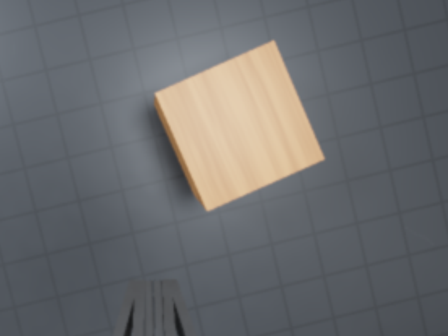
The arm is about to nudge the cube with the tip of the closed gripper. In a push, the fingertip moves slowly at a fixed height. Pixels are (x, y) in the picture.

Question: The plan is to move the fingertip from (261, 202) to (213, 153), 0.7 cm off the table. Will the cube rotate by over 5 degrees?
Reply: Yes
